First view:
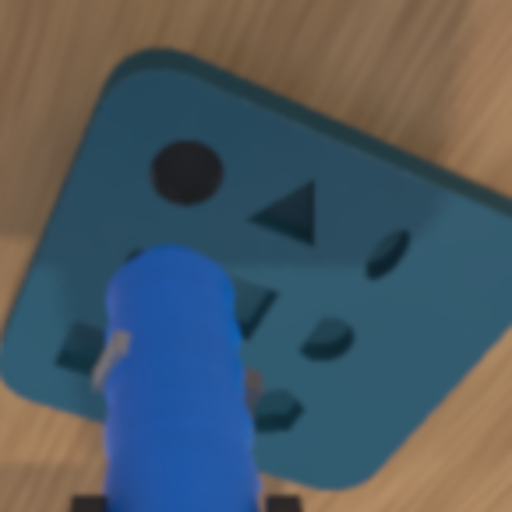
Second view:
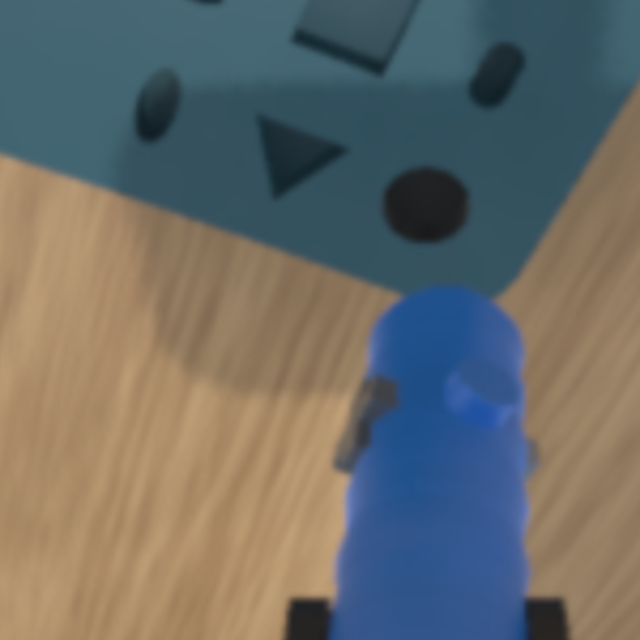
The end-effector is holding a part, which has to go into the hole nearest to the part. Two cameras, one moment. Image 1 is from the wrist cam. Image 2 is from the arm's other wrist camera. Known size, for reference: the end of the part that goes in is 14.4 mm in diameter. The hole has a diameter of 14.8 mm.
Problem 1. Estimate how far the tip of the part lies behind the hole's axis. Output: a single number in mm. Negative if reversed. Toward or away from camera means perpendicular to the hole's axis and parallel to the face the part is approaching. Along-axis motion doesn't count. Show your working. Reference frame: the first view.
The first view: tip at (168, 277), hole at (186, 173)
The second view: tip at (447, 326), hole at (426, 206)
Let g be the gap along the axis, d the offset away from the first view's camera, and s the offset to the right in the first view
s ≈ -3.1 mm
In the first view it looks 17.2 mm out along the axis: 0.5 g + 0.87 d + 0.01 s = 17.2
In the second view it looks 16.7 mm out along the axis: 0.49 g - 0.87 d - 0.01 s = 16.7
Solving: g = 34.2 mm, d = 0.1 mm
=> 0.1
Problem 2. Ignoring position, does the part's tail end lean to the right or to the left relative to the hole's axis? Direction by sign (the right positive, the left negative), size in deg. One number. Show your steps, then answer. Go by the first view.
Tip at (168, 277)
30 mm back along its center line: (176, 401)
If it were straight, that would be at (165, 398)
The difference has a component of 10.4 px to the right
At about 6.85 px/mm, that's 10.4 / 6.85 = 1.5 mm
Its tail end leans asin(1.5 / 30) = 3° that way, so its tip points to the left
=> 3
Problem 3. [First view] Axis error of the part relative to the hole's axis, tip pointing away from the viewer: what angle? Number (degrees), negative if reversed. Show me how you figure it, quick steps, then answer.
If it were straight, the part would be seen about 36° from end-on
It's seen about 37° from end-on
Its tail end leans 37 - 36 = 1° away from the viewer, so its tip points toward the viewer
=> -1
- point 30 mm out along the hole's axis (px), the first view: (186, 261)
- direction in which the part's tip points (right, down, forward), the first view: [-0.05, -0.70, 0.71]
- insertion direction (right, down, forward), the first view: [0.00, -0.69, 0.73]
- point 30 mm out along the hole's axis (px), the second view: (426, 309)
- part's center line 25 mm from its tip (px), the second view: (440, 442)
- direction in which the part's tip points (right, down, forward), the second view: [0.05, -0.67, 0.74]
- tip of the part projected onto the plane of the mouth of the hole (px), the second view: (444, 205)
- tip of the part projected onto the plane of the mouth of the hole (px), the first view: (171, 174)
